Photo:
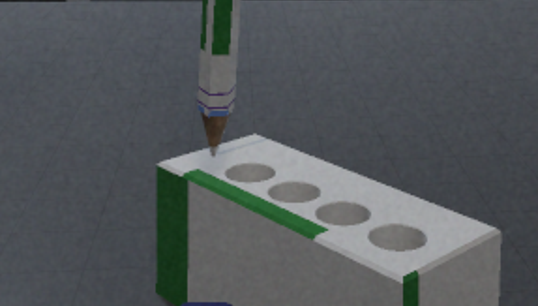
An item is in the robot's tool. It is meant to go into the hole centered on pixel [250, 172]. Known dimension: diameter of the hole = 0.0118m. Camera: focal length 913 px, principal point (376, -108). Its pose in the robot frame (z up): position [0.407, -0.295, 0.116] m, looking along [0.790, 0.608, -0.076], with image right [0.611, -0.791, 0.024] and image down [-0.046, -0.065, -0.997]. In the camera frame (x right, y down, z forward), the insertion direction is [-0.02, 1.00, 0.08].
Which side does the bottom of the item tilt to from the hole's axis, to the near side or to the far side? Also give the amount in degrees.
Far side, 13 deg
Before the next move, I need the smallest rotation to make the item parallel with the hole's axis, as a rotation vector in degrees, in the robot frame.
[-11, 7, 0]
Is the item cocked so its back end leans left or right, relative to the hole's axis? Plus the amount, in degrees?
Right, 2 deg
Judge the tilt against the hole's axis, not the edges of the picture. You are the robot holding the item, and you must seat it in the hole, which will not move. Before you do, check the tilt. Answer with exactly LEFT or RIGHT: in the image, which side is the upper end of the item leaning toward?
RIGHT
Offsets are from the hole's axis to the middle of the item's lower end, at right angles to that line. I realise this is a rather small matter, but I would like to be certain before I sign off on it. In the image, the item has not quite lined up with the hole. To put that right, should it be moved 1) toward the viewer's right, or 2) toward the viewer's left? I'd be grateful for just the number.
1
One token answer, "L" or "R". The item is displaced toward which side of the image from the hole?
L
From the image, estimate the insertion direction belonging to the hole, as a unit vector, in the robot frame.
[0.00, 0.00, -1.00]
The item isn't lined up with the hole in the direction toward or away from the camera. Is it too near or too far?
Too near
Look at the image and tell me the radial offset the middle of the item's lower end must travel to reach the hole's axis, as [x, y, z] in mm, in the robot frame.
[13.1, 1.4, 0.0]
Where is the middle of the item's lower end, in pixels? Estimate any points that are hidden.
(213, 156)
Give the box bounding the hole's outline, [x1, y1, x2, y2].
[225, 163, 275, 182]
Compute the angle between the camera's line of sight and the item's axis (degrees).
57 deg
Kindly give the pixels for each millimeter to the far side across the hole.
1.6
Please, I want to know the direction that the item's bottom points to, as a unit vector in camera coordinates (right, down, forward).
[-0.10, 0.95, 0.28]
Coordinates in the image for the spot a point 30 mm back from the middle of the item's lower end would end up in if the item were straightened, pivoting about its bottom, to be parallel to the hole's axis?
(214, 23)
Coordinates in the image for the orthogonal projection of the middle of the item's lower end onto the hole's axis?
(251, 139)
